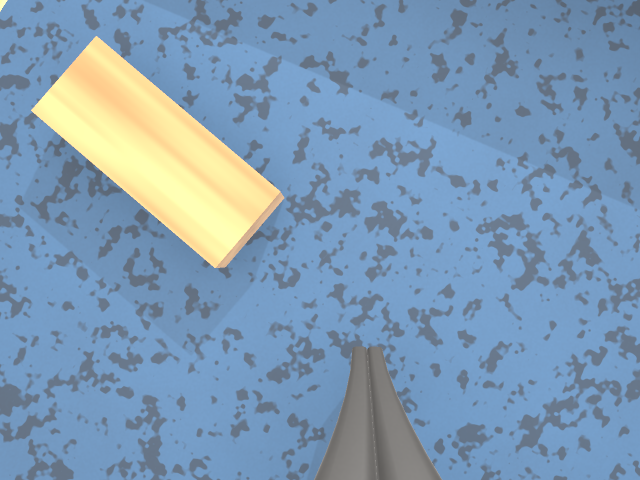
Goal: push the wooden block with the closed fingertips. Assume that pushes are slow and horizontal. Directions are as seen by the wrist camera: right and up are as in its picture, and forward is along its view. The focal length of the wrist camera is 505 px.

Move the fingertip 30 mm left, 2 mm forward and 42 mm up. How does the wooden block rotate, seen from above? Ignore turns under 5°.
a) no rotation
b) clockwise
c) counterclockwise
c

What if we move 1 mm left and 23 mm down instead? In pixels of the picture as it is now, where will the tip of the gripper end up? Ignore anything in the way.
(360, 459)

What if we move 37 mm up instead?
(365, 200)
